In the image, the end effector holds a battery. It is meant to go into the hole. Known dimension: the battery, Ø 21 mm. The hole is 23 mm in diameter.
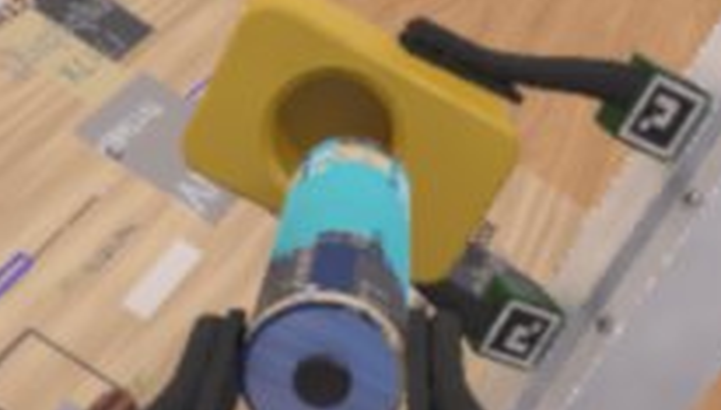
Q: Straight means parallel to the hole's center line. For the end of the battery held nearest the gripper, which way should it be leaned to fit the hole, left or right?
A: right
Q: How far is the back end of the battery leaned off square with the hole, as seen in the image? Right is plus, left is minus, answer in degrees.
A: -2°
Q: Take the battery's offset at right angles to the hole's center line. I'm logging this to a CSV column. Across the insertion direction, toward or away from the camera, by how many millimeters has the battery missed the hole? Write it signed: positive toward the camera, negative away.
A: -5.5
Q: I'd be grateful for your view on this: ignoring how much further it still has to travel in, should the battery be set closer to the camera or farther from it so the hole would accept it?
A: closer
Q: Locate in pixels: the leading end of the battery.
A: (350, 195)
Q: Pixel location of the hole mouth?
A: (332, 139)
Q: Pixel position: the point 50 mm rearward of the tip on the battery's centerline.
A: (332, 312)
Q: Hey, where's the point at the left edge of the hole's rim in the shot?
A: (270, 136)
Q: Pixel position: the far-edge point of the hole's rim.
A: (329, 198)
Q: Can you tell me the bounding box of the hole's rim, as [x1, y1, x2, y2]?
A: [270, 78, 394, 198]
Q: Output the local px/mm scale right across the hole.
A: 5.4
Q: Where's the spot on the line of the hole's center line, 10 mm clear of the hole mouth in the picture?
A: (331, 155)
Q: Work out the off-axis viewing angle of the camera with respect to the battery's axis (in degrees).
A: 19°
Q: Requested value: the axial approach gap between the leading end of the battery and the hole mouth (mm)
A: 15.2 mm
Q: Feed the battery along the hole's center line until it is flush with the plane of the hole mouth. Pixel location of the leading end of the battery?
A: (350, 169)
